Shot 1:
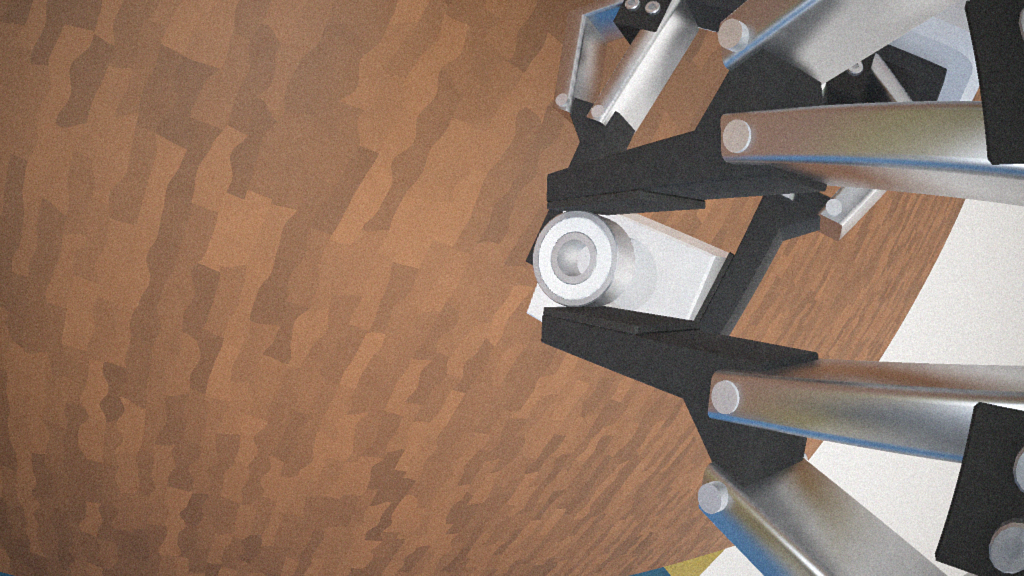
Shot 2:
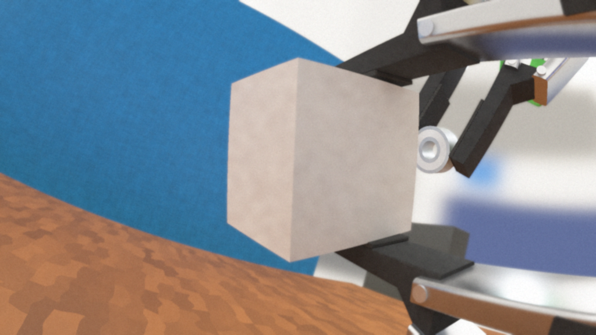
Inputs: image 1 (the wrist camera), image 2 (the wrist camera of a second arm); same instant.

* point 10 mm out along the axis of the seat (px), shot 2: (399, 155)
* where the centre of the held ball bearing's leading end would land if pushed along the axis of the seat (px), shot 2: (394, 147)
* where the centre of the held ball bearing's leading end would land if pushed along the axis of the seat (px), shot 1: (637, 264)
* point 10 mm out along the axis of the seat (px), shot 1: (606, 274)
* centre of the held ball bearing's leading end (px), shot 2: (429, 149)
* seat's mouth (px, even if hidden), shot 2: (384, 155)
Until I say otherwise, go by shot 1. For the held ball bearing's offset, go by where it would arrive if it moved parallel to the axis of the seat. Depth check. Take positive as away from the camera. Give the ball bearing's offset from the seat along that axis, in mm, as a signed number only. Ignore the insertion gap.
-4.7
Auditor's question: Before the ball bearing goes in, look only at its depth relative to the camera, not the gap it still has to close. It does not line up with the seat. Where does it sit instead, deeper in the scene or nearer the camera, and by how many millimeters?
Nearer the camera, 4.7 mm
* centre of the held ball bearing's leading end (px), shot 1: (592, 261)
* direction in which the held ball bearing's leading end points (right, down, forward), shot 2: [-0.85, 0.01, -0.53]
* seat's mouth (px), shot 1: (621, 274)
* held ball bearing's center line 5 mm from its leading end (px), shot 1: (582, 259)
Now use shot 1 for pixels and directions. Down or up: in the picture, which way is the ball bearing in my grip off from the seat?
up
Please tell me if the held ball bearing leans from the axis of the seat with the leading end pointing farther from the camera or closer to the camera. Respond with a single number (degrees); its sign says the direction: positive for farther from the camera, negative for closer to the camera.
2
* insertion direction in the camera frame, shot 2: [-0.82, 0.01, -0.58]
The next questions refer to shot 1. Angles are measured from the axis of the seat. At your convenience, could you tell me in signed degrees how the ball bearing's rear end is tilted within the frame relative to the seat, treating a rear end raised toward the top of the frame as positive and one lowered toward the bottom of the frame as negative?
+3°
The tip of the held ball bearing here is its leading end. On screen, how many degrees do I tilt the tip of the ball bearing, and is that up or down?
3°, up
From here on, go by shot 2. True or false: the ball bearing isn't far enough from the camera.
True
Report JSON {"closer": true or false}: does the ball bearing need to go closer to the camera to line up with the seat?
{"closer": false}
